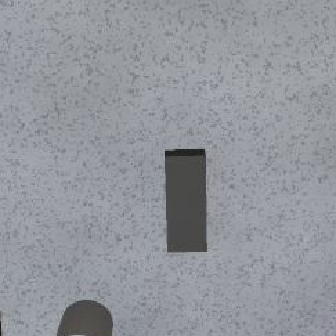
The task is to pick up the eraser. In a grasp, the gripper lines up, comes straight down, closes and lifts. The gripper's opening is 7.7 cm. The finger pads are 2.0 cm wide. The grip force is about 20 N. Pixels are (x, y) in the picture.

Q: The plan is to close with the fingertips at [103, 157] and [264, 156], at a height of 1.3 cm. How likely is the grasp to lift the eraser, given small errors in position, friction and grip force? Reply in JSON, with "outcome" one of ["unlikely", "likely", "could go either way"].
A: {"outcome": "unlikely"}
